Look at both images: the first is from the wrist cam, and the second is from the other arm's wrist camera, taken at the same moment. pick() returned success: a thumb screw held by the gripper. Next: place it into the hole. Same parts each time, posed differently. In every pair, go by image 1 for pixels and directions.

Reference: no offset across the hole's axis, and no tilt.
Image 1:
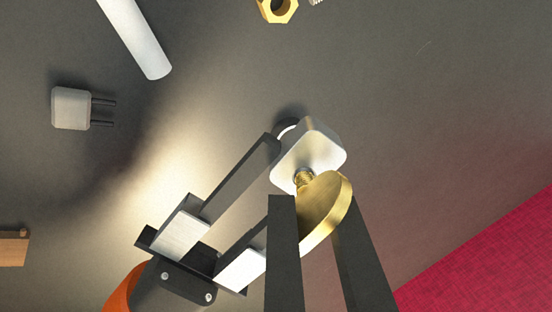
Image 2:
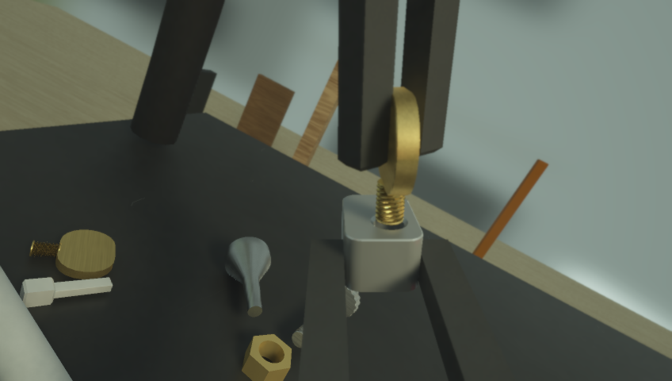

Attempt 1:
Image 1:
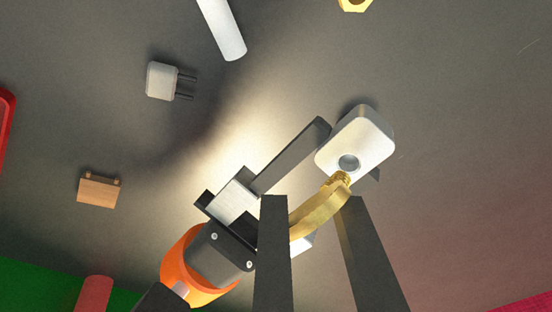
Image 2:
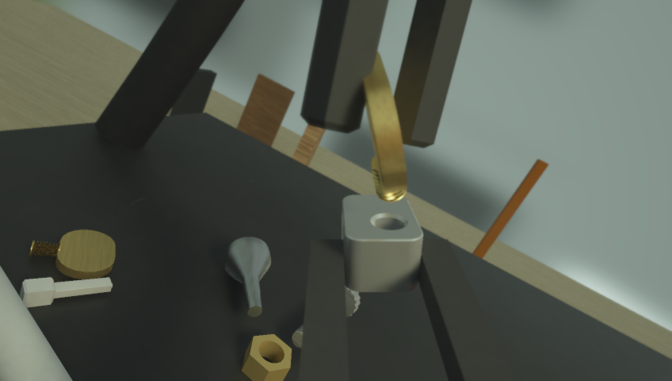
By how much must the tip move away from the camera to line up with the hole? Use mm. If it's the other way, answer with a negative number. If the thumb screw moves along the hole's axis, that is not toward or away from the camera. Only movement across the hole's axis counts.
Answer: -1.5
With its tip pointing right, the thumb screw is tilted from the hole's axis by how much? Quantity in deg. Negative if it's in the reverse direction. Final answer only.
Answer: 23
